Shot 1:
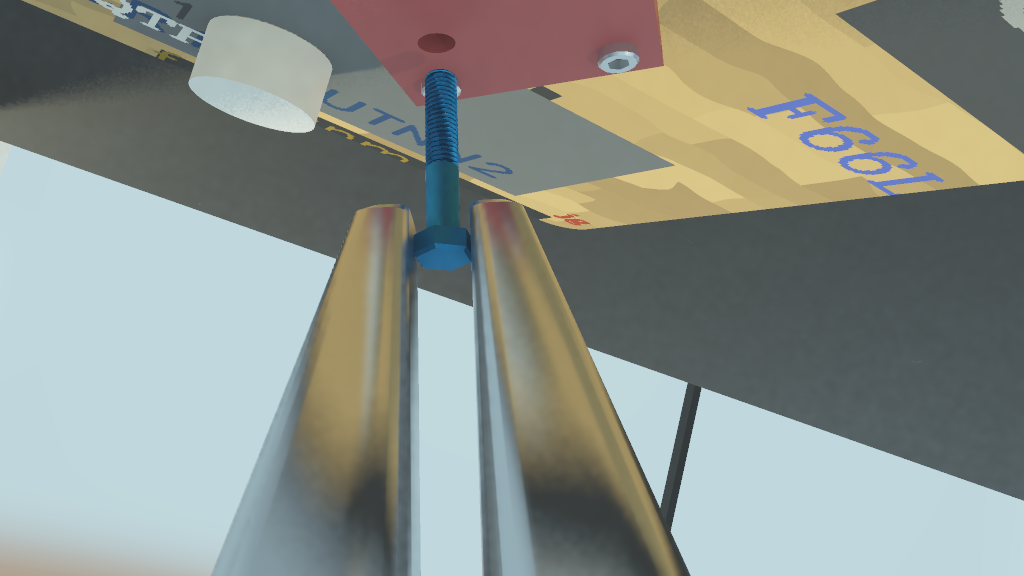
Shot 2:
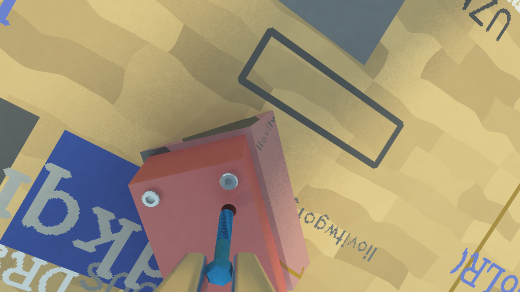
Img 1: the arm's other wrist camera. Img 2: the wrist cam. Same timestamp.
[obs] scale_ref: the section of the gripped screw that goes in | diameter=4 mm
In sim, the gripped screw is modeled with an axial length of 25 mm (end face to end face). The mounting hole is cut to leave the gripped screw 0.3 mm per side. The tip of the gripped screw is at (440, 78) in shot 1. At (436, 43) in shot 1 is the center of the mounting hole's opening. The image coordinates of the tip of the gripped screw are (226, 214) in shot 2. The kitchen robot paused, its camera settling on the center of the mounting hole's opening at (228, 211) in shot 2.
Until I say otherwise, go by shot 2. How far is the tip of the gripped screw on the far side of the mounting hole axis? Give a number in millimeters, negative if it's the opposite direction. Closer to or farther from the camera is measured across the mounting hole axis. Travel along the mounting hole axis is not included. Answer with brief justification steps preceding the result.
Shot 2: tip at (226, 214), mounting hole at (228, 211)
Shot 1: tip at (440, 78), mounting hole at (436, 43)
Let g be the gap along the axis, d the offset away from shot 2's camera, and s the offset to the right in shot 2
s ≈ -0.5 mm
In shot 2 it looks 1.1 mm out along the axis: 0.46 g + 0.89 d = 1.1
In shot 1 it looks 4.1 mm out along the axis: 0.86 g - 0.5 d - 0.05 s = 4.1
Solving: g = 4.2 mm, d = -0.9 mm
Final answer: -0.9
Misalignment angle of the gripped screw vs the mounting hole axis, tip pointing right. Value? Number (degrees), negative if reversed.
-2
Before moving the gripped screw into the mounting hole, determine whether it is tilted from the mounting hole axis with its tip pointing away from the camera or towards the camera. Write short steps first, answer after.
If it were straight, the gripped screw would be seen about 28° from end-on
It's seen about 37° from end-on
Its rear end leans 37 - 28 = 9° away from the camera, so its tip points towards the camera
Final answer: Towards
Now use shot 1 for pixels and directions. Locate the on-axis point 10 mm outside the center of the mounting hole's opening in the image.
(439, 118)
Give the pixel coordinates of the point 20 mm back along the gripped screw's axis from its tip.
(443, 222)
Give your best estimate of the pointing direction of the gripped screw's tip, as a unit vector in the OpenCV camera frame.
[-0.05, -0.92, 0.39]
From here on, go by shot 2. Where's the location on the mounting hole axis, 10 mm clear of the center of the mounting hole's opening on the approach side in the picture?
(226, 227)
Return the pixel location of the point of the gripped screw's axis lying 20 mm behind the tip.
(220, 262)
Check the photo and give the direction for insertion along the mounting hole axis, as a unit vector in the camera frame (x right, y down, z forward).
[0.00, -0.32, 0.95]
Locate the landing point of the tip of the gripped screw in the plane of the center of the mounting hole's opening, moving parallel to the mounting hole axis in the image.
(227, 207)
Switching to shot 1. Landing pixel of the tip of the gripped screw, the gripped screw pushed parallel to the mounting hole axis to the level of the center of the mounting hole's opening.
(439, 47)
